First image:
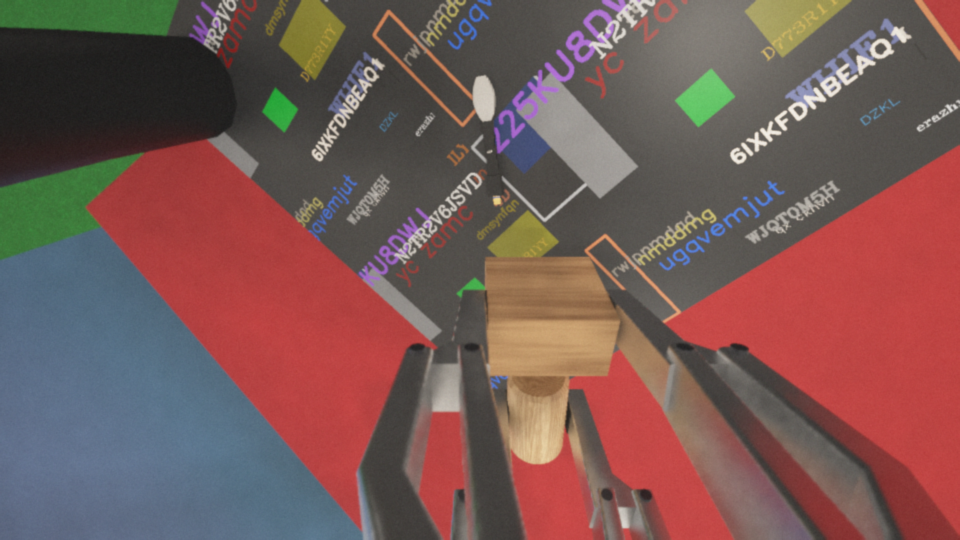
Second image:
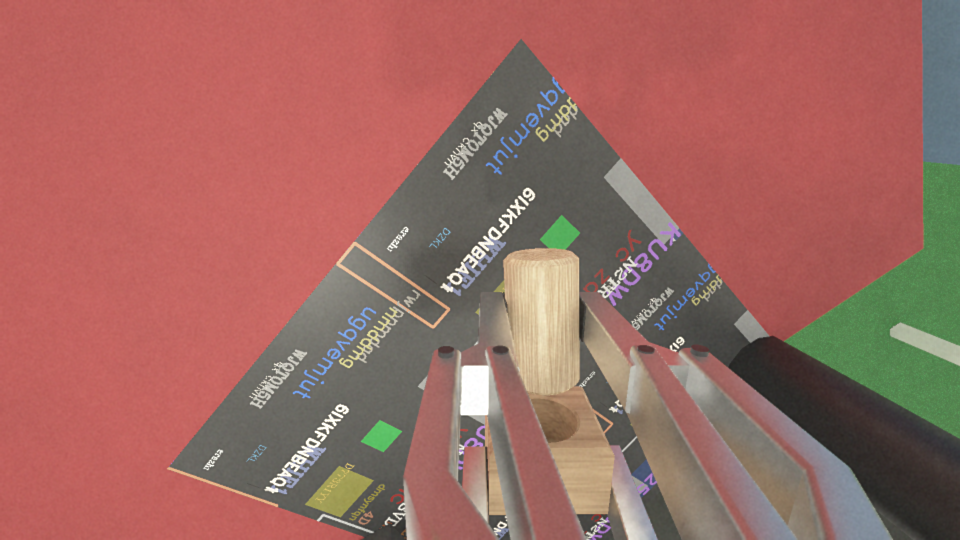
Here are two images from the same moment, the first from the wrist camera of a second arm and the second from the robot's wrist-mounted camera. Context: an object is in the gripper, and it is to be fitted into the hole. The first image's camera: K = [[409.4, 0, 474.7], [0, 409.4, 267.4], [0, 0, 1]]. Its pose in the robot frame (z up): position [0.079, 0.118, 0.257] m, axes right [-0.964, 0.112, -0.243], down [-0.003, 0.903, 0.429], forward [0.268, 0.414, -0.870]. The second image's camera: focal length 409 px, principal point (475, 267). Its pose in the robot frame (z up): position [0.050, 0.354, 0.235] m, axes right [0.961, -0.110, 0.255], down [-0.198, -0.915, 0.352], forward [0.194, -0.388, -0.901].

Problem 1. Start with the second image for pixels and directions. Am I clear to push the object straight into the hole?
Not yet. Swing the object's tail end 4.1° right and 3.1° closer to the camera, pivoting on its leading end. Move the object 0.5 mm farther from the camera. Then push it straight in.
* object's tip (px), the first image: (538, 374)
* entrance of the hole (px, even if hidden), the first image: (540, 344)
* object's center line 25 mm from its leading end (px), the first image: (536, 408)
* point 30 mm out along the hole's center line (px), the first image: (535, 392)
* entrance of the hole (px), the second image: (541, 417)
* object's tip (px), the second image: (543, 379)
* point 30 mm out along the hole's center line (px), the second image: (545, 353)
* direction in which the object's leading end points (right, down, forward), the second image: [0.06, 0.97, 0.22]
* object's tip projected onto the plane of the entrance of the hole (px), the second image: (541, 417)
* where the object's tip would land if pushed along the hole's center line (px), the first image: (541, 345)
